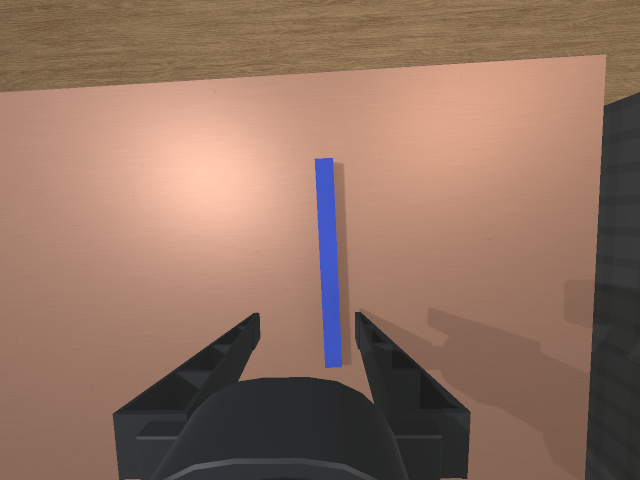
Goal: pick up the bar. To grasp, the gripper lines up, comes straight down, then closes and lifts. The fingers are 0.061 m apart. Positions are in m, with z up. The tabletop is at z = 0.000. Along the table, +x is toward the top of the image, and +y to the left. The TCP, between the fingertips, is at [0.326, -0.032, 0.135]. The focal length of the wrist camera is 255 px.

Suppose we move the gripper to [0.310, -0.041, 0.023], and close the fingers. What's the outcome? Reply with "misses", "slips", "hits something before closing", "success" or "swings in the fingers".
misses

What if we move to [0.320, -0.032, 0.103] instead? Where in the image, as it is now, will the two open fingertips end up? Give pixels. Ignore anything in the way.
[270, 315] and [349, 314]

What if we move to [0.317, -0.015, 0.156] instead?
[221, 357] and [328, 356]

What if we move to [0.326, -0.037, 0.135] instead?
[267, 325] and [362, 324]

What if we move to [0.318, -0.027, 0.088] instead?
[267, 310] and [341, 309]

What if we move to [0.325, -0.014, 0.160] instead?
[217, 347] and [329, 346]

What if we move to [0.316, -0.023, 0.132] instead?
[247, 338] and [340, 337]

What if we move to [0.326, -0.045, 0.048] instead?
[294, 287] and [356, 286]

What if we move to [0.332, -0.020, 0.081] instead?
[261, 291] and [332, 291]
